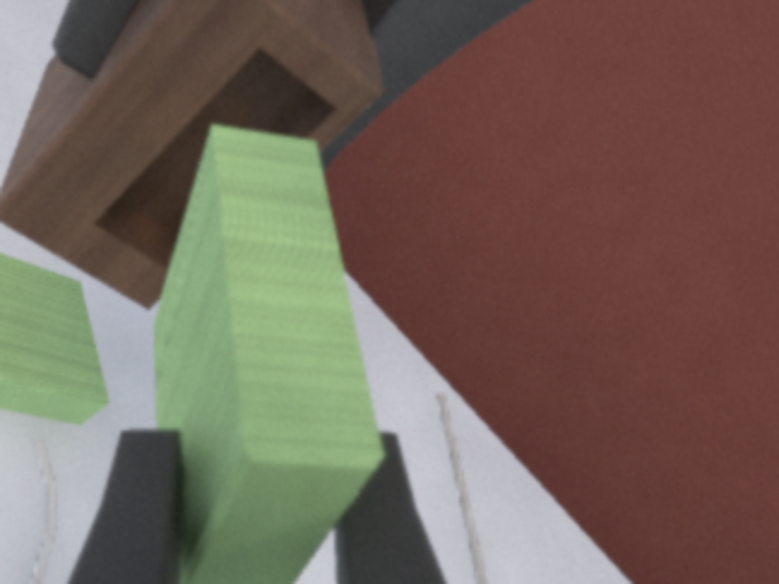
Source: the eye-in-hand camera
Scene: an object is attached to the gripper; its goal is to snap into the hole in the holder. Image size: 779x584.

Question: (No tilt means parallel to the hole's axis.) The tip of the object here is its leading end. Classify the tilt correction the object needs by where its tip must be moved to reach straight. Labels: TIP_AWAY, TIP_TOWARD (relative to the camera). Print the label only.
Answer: TIP_AWAY
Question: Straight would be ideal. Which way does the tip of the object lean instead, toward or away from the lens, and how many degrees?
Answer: Toward the lens, 6°
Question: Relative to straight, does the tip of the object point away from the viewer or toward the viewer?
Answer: toward
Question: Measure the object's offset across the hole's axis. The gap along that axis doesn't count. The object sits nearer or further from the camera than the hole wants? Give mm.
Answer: Further, 2 mm.
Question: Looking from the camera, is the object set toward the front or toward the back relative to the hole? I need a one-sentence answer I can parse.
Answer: It is set toward the back.
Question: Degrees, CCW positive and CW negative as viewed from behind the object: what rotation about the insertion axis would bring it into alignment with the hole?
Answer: -26°
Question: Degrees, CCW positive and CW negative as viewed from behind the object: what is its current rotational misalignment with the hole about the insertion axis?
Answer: 26°
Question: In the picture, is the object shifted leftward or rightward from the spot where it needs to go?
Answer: It's shifted rightward.
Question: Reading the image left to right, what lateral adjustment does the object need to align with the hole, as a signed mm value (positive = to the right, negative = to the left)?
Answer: -3 mm
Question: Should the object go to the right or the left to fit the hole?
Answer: It should go to the left.
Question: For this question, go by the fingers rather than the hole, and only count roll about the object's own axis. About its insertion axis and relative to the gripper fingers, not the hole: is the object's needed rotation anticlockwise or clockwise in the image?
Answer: anticlockwise
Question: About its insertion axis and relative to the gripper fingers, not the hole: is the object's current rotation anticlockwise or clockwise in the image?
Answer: clockwise
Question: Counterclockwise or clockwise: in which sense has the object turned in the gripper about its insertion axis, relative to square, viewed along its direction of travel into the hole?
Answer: Clockwise
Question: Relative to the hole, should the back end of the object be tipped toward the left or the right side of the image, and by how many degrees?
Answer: Toward the left side, 6 degrees
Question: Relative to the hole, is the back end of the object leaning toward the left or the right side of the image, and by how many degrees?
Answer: Toward the right side, 6 degrees
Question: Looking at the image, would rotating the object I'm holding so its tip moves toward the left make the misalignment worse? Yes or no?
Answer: Yes
